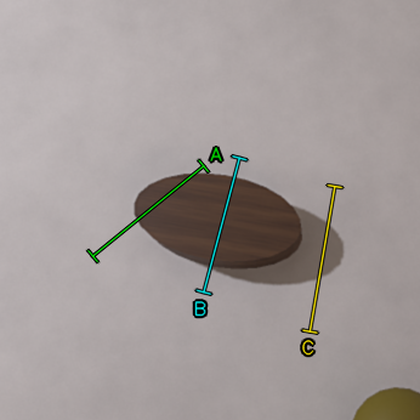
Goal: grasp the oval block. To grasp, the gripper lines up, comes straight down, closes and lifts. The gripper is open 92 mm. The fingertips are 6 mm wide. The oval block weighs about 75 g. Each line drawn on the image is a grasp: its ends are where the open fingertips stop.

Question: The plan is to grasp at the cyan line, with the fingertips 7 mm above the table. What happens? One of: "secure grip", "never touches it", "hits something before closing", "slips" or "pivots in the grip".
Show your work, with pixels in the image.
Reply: Open fingertips: (203, 292) and (239, 158)
Way in: clear.
The fingers overlap it by 21 mm from their tips.
Width at the pads: 54 mm
Once gripped, the pads press on it head-on.
Weight: about 75 g
Center of mass: (220, 221), 1 mm horizontally from the middle of where it's gripped
The pads can hold that.
Answer: secure grip
